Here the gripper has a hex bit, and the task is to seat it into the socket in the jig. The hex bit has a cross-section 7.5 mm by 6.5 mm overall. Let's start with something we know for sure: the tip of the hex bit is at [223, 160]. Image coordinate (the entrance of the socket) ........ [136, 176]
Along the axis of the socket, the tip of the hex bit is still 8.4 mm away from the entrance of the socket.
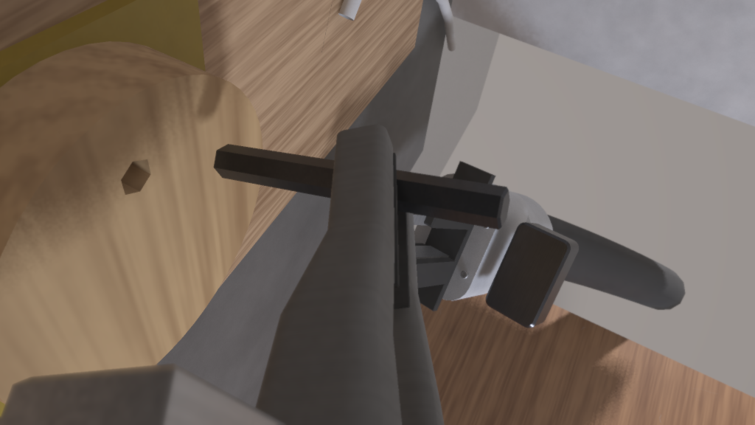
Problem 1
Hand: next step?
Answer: Tilt the hex bit's rear end 12° down in the image and 14° farther from the camera, pivoting on its leading end. Turn it 18° clockwise, as seen from its rear end. Shift the hex bit 10.9 mm down in the image and 12.4 mm closer to the camera. Then push it straight in.
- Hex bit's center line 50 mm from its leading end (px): [439, 197]
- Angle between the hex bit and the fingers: 68°
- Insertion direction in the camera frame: [-0.89, -0.41, 0.20]
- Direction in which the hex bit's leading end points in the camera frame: [-0.90, -0.17, 0.40]
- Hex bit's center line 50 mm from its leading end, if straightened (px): [431, 258]
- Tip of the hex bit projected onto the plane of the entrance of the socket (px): [192, 145]
